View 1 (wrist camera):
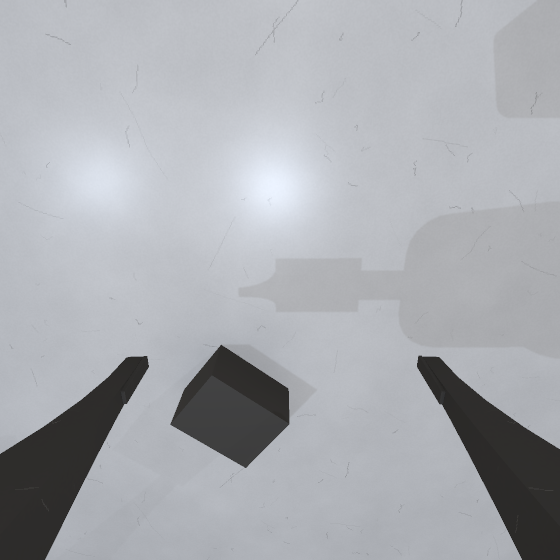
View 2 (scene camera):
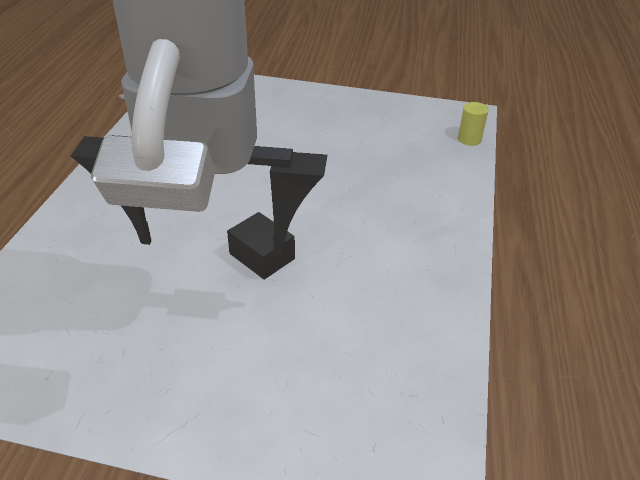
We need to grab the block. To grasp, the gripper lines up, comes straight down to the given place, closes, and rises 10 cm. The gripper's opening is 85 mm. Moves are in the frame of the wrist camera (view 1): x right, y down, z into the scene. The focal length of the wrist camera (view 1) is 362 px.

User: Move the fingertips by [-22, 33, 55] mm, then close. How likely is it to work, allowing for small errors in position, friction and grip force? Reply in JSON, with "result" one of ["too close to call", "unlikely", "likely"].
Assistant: {"result": "likely"}
